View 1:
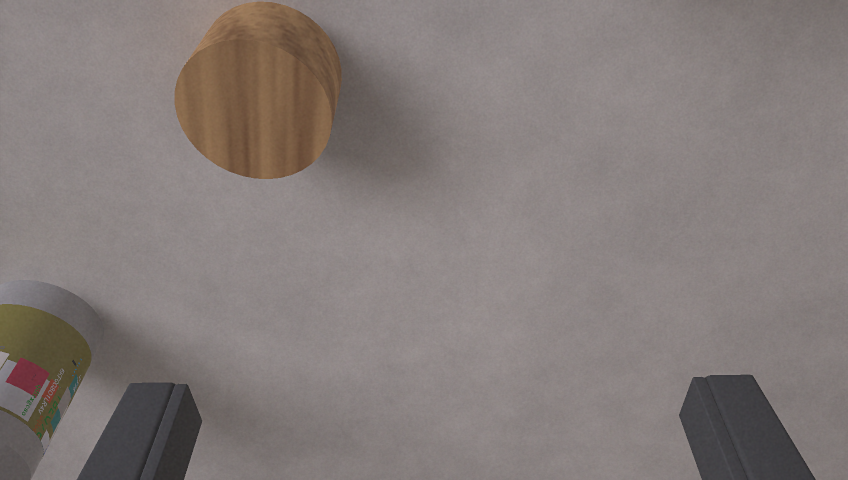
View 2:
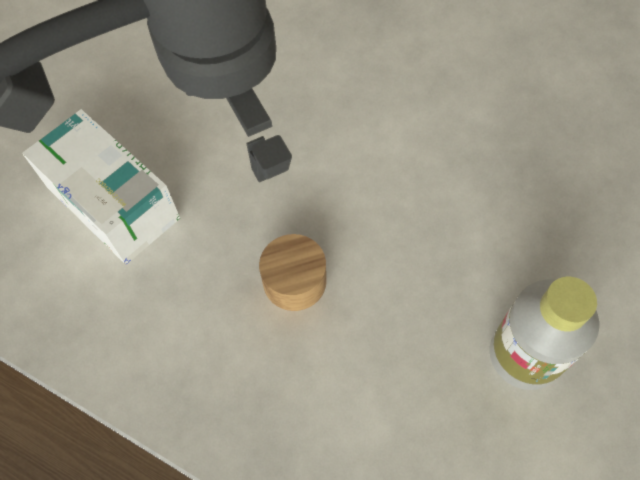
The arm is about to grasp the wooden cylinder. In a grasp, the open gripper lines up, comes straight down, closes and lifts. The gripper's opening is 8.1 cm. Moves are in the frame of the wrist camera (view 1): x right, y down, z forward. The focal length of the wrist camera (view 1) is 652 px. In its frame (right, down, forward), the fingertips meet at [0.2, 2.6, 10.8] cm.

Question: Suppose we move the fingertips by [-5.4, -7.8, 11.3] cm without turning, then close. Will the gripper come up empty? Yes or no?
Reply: No
